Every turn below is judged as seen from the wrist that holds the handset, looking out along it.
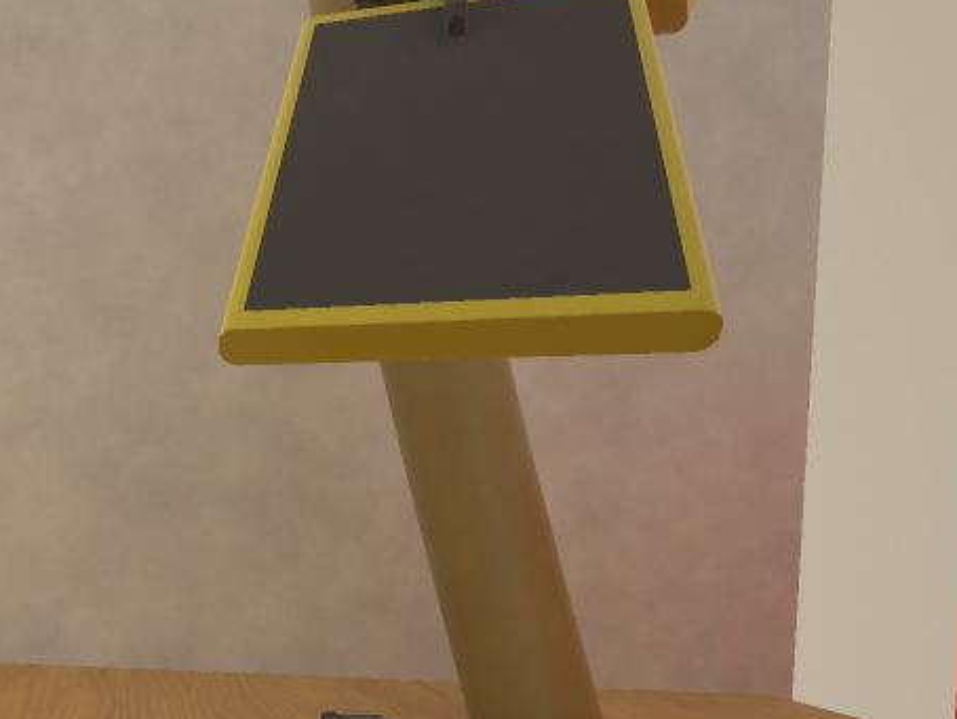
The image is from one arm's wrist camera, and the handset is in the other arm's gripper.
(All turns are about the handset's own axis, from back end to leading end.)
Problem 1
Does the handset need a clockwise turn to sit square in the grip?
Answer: yes

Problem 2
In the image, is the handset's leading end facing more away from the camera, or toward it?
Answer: toward

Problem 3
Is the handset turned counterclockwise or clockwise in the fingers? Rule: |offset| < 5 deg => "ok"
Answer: counterclockwise
